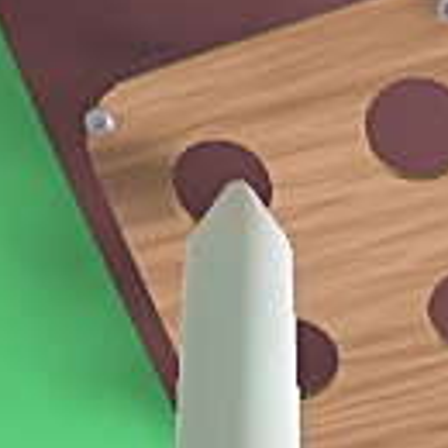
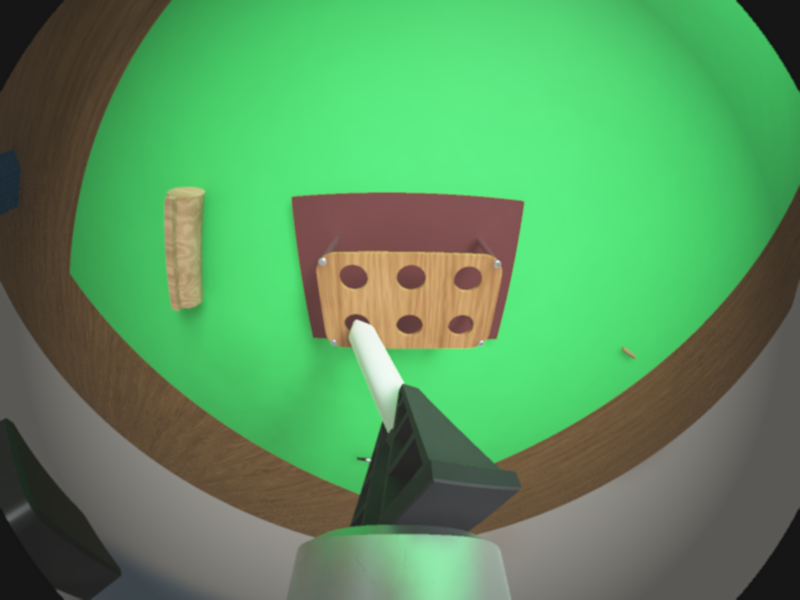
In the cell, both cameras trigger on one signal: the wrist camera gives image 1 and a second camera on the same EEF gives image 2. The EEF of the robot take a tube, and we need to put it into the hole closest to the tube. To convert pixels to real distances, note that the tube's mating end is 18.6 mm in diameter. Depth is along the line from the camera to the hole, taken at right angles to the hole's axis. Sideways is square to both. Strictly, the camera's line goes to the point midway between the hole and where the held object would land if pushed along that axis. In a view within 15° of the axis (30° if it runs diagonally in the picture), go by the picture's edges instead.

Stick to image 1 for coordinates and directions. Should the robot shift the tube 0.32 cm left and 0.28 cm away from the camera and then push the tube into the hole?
Not yet. Swing the tube's rear end 17° left and 13° toward the camera, pivoting on its tip. Then make that move, and guide it straight in.
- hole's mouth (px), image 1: (220, 188)
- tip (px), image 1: (238, 189)
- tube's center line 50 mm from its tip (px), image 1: (237, 404)
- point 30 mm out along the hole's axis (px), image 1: (184, 257)
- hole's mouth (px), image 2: (357, 325)
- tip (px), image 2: (356, 322)
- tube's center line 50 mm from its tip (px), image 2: (376, 365)
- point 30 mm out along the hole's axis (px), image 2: (351, 351)
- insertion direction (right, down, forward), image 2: [0.00, -0.51, 0.86]
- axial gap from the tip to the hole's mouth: 0.29 cm
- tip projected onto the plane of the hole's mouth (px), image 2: (357, 320)
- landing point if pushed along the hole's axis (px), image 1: (240, 184)
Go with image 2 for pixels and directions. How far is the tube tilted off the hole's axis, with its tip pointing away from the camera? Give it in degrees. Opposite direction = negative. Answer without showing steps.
+8
